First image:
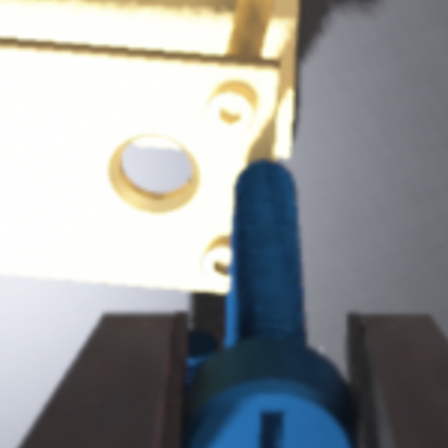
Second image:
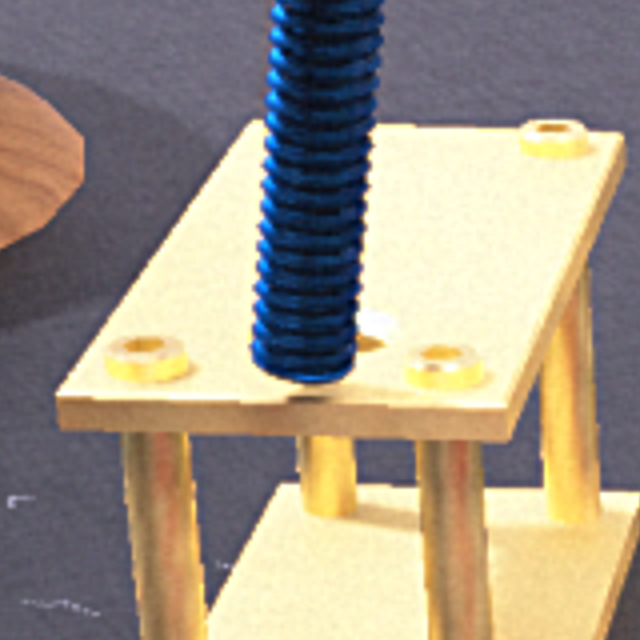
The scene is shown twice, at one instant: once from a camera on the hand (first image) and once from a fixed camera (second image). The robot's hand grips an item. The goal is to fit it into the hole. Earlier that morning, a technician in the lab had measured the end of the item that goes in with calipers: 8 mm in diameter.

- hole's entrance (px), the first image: [153, 174]
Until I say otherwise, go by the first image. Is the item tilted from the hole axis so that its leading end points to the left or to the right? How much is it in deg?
4° left
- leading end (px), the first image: [264, 187]
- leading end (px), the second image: [302, 363]
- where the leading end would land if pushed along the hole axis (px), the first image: [265, 176]
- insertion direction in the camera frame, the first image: [0.05, -0.44, 0.90]
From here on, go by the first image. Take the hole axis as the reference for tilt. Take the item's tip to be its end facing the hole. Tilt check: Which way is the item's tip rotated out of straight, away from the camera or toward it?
The tip is rotated 10° away from the camera.
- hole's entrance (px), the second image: [326, 332]
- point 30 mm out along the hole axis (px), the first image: [107, 327]
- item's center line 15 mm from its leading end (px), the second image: [315, 179]
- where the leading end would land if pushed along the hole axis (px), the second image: [305, 393]
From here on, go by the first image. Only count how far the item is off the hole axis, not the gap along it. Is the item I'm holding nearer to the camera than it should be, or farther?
It's nearer than it should be.
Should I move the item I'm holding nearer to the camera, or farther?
I should move it farther.
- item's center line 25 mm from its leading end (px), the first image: [265, 283]
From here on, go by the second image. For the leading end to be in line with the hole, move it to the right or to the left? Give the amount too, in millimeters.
2 mm right
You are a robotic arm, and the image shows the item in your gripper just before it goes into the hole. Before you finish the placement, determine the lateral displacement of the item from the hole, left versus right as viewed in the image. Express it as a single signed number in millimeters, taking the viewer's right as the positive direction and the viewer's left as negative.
-2 mm
